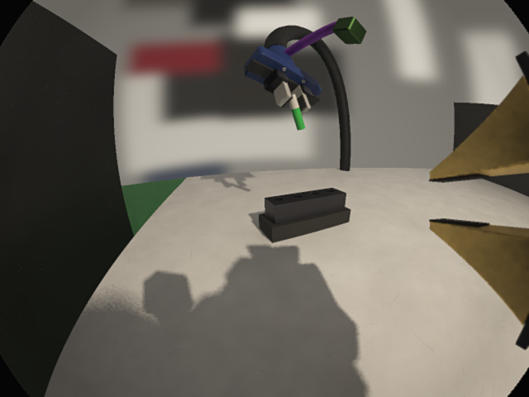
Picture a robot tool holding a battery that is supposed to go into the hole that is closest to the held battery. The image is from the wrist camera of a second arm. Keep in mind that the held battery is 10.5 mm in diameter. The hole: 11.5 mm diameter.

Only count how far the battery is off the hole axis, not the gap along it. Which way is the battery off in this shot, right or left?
It's off to the right.
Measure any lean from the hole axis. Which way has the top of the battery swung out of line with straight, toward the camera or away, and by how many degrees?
Toward the camera, 13°
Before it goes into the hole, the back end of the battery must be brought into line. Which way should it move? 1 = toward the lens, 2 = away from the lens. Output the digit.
2
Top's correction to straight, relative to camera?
13° away from the camera.
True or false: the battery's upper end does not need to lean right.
false
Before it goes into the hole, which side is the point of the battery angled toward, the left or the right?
It's angled toward the right.
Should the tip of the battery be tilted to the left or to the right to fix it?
The tip should be tilted to the left.
